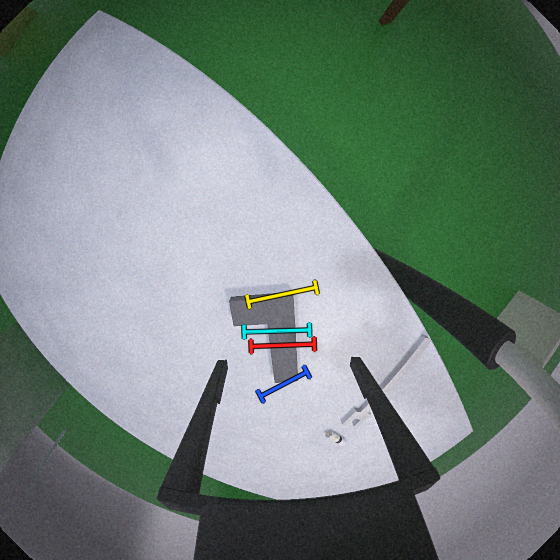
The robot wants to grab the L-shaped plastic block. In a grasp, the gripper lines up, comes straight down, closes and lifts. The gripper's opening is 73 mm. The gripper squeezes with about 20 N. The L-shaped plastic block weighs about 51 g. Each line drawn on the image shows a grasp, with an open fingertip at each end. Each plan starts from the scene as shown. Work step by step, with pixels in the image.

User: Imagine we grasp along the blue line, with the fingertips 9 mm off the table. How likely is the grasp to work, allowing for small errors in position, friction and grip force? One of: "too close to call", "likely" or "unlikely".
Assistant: Open fingertips: (260, 396) and (306, 372)
Way in: clear.
The fingers overlap it by 4 mm from their tips.
They only catch its edge, so the first finger pushes it aside.
Answer: unlikely

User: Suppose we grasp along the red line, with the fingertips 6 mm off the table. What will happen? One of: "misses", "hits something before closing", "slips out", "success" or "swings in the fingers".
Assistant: Open fingertips: (251, 346) and (314, 344)
Way in: clear.
The fingers overlap it by 6 mm from their tips.
Width at the pads: 29 mm
Once gripped, the pads press on it head-on.
Weight: about 51 g
Center of mass: (275, 335), 17 mm horizontally from the middle of where it's gripped
The pads can hold that.
Answer: success

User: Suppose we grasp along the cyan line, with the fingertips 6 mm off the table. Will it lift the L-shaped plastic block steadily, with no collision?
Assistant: Open fingertips: (244, 331) and (309, 329)
Way in: clear.
The fingers overlap it by 7 mm from their tips.
Width at the pads: 29 mm
Once gripped, the pads press on it head-on.
Weight: about 51 g
Center of mass: (275, 335), 9 mm horizontally from the middle of where it's gripped
The pads can hold that.
Answer: Yes.
